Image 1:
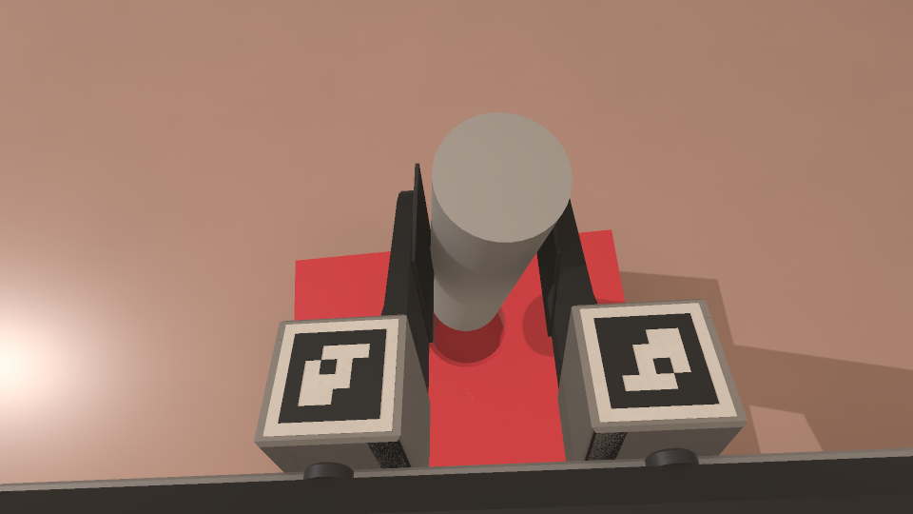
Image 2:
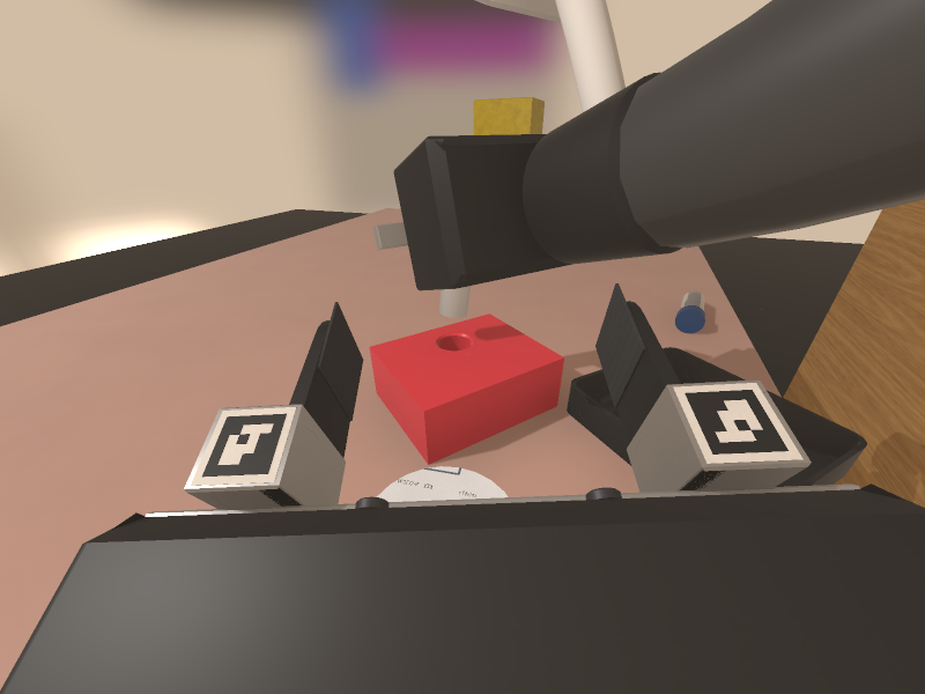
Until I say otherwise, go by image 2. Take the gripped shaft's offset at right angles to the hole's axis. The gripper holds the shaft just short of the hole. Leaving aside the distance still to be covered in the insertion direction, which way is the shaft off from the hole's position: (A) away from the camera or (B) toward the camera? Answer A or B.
A

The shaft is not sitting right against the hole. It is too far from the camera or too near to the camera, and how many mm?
Too far from the camera, by 2.7 mm.

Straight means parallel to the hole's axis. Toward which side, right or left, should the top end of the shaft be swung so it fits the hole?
left

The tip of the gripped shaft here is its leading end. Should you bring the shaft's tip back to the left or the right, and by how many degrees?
The right, 8°

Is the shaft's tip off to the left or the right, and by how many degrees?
The left, 8°
